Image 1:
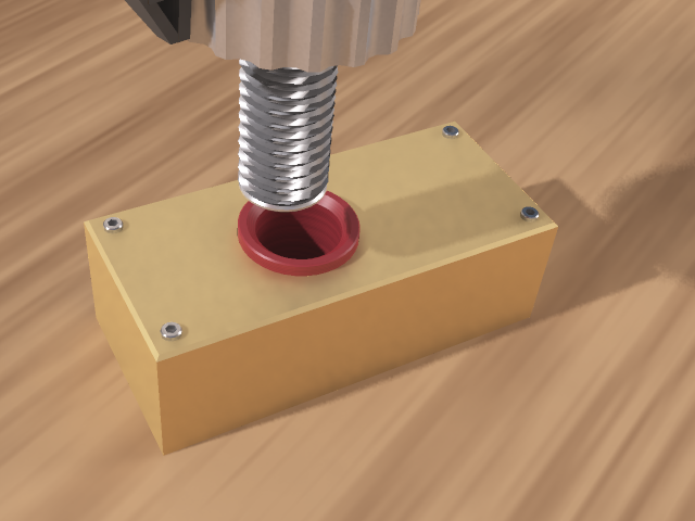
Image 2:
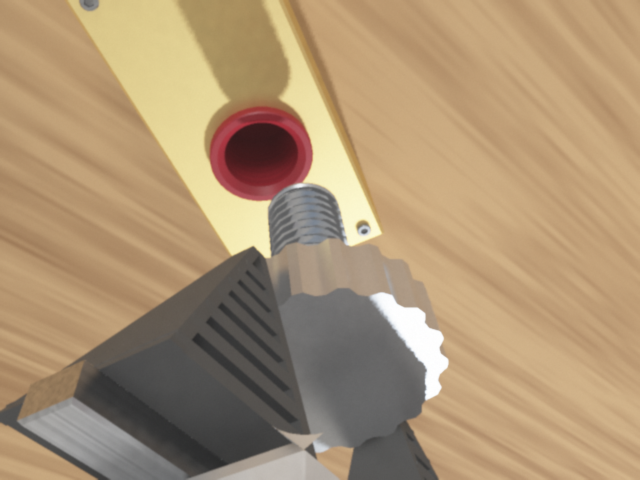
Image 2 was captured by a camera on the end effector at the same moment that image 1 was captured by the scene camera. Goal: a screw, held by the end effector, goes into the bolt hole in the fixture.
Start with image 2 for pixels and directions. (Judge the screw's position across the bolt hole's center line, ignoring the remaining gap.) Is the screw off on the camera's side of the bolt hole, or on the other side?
the other side

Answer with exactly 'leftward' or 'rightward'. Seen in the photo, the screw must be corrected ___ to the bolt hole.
leftward

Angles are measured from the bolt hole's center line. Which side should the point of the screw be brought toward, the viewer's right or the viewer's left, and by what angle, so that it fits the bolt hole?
The viewer's left, 1.7°
